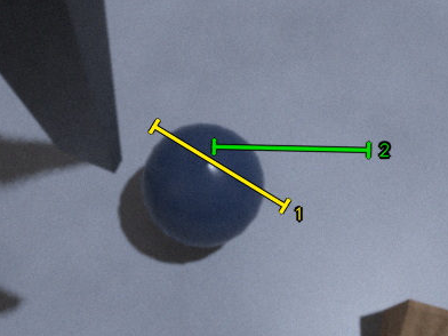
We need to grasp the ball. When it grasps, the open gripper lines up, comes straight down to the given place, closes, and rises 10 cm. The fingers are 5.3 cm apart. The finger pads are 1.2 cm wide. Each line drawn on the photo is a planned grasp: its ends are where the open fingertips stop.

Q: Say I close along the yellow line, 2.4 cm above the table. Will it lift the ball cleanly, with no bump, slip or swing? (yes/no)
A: yes
